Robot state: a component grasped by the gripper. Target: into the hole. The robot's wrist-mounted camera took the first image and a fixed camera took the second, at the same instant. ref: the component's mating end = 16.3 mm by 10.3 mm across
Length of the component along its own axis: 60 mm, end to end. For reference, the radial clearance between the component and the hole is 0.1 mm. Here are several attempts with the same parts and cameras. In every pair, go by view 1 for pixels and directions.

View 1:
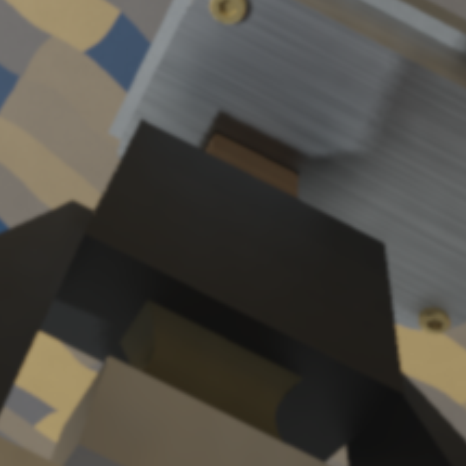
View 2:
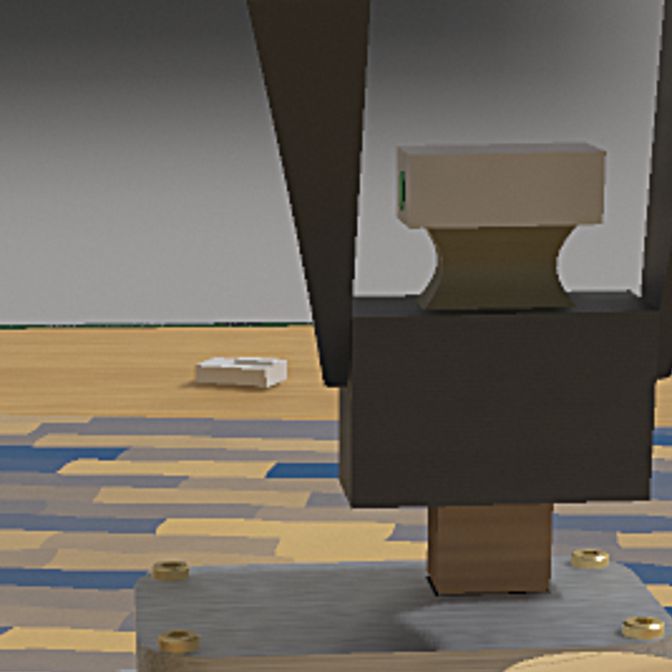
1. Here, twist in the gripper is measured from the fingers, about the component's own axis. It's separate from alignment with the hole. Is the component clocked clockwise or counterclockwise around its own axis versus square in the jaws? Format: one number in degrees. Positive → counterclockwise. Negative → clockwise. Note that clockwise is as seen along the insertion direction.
0
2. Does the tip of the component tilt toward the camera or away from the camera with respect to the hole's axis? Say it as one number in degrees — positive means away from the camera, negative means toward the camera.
0
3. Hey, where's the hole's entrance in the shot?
(243, 172)
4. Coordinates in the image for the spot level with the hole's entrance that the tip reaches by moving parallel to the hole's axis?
(243, 172)
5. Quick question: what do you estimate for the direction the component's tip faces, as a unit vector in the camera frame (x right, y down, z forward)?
[0.21, -0.46, 0.86]

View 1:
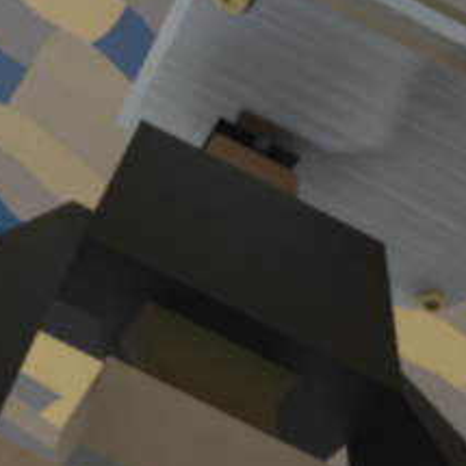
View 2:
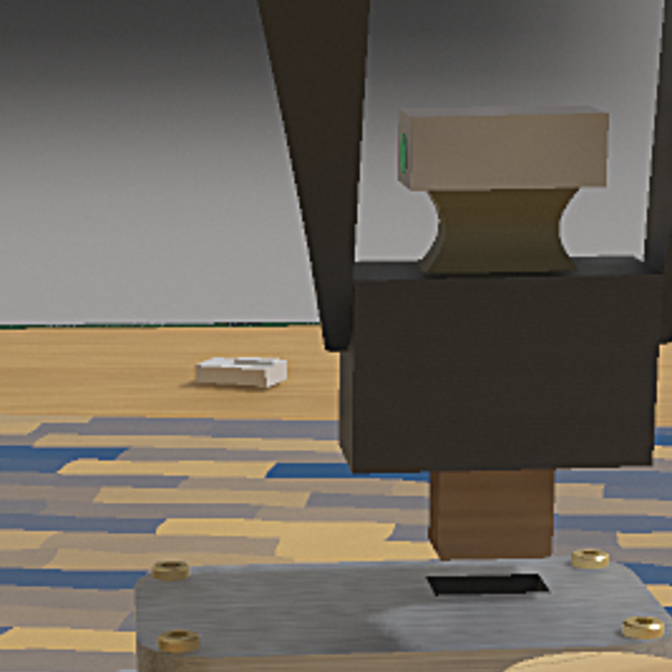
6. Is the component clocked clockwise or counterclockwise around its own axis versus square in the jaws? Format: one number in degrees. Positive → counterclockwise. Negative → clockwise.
0
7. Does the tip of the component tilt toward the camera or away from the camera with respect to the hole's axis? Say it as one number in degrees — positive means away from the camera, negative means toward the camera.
0
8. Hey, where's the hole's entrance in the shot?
(247, 157)
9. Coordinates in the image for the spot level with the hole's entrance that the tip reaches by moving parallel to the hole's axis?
(246, 157)
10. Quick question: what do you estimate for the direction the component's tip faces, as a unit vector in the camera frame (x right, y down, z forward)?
[0.21, -0.46, 0.86]

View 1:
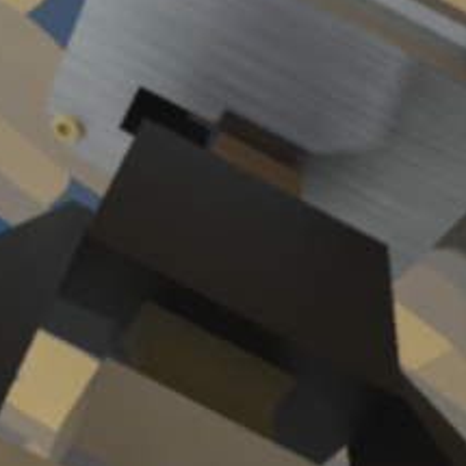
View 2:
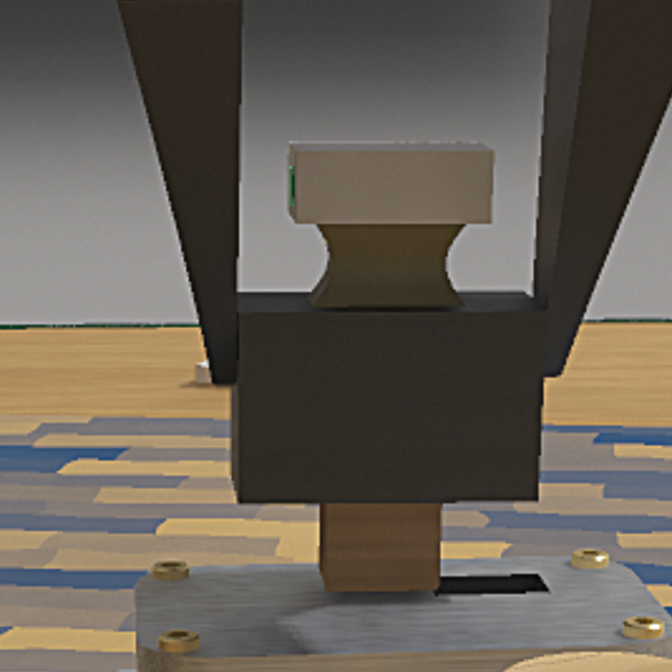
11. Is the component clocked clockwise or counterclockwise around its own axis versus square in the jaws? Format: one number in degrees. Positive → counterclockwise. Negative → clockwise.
0
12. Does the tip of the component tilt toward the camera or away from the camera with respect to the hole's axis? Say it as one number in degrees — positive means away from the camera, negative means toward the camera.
0
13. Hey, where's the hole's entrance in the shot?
(170, 128)
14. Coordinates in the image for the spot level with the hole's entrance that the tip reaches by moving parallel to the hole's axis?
(248, 169)
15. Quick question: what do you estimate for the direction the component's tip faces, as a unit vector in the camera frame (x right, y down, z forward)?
[0.23, -0.47, 0.85]

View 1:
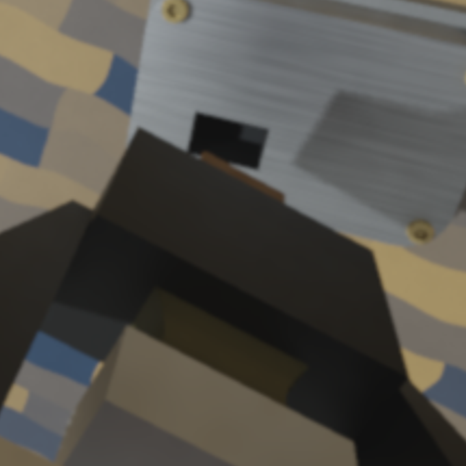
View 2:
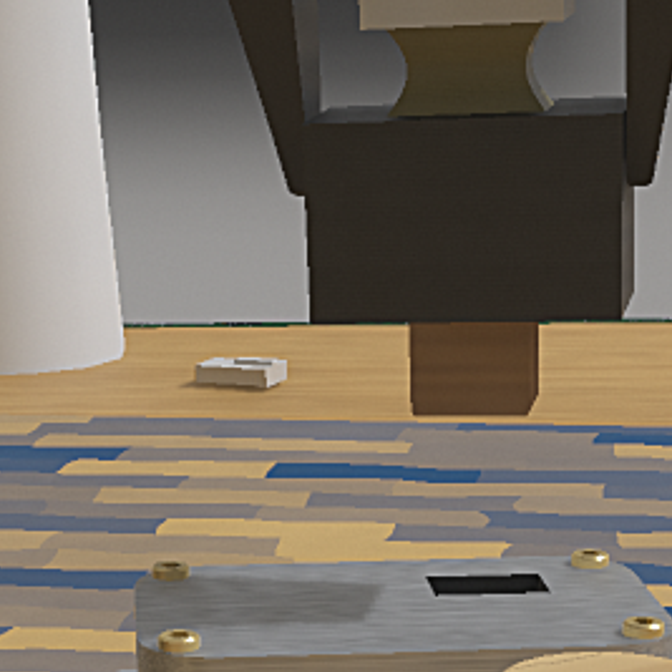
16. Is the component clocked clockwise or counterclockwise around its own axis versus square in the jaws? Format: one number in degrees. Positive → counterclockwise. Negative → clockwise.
-1
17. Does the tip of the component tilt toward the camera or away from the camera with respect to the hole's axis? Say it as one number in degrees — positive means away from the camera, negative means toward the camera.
2
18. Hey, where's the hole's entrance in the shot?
(227, 141)
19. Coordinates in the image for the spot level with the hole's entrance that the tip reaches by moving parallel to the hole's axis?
(242, 132)
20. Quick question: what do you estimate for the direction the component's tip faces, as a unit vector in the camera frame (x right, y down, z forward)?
[0.14, -0.33, 0.93]
